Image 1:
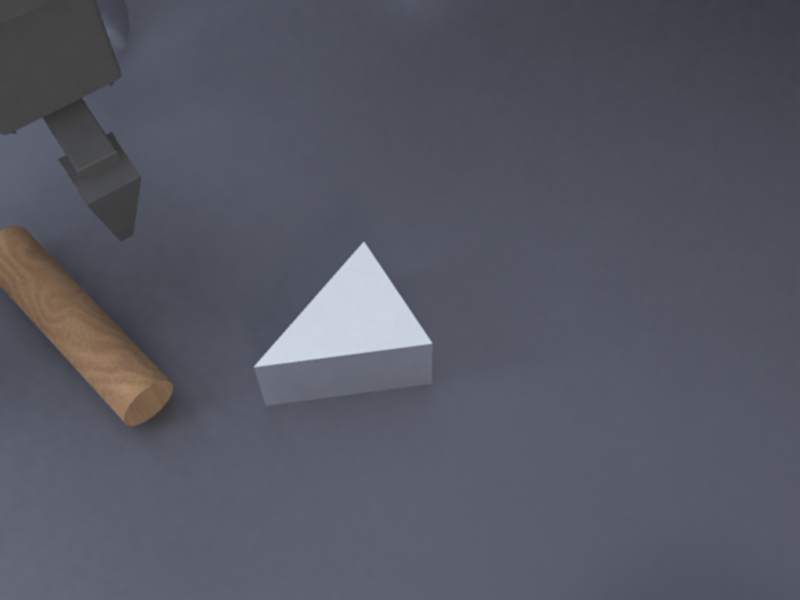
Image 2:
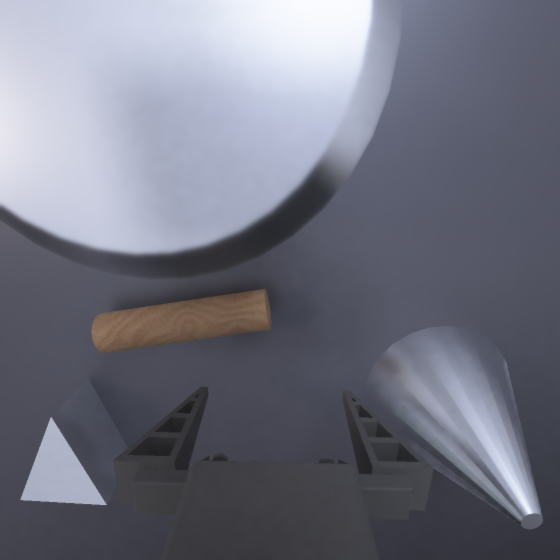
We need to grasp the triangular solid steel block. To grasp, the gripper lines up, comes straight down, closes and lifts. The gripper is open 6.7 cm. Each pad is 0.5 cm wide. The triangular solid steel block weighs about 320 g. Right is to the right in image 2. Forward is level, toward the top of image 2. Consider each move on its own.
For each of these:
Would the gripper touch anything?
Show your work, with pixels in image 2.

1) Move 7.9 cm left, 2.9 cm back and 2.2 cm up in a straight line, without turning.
Path of the gripper's tip: (275, 392) to (103, 475)
Height above the table: 2.6 cm to 4.8 cm
Nothing is in the way.
Answer: No.

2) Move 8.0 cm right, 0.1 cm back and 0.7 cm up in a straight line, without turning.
Path of the gripper's tip: (275, 392) to (442, 403)
Height above the table: 2.6 cm to 3.3 cm
After 3.4 cm, a finger hits the steel cone at (418, 403).
Answer: Yes.

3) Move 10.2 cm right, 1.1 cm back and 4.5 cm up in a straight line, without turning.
Path of the gripper's tip: (275, 392) to (544, 491)
Height above the table: 2.6 cm to 7.1 cm
After 4.3 cm, a finger hits the steel cone at (442, 431).
Answer: Yes.

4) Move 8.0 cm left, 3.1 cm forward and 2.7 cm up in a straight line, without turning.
Path of the gripper's tip: (275, 392) to (71, 366)
Height above the table: 2.6 cm to 5.3 cm
Nothing is in the way.
Answer: No.

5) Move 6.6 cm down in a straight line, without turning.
Path of the gripper's tip: (275, 392) to (277, 333)
Height above the table: 2.6 cm to -4.0 cm
After 2.7 cm, a finger hits the table at (338, 370).
Answer: Yes.
